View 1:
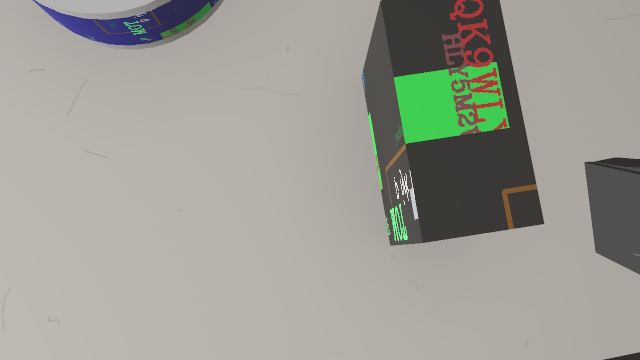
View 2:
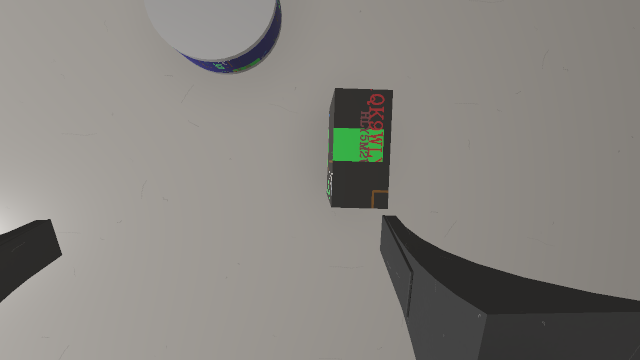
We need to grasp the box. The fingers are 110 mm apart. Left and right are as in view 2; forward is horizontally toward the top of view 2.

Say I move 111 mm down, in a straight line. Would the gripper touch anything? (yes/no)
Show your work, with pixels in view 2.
Path of the gripper's tip: [220, 235] to [269, 195]
Height above the table: 135 mm to 24 mm
After 67 mm, a finger hits the box at [356, 207].
Answer: yes

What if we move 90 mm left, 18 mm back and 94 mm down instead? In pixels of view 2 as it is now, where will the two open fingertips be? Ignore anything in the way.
[42, 227] and [212, 225]
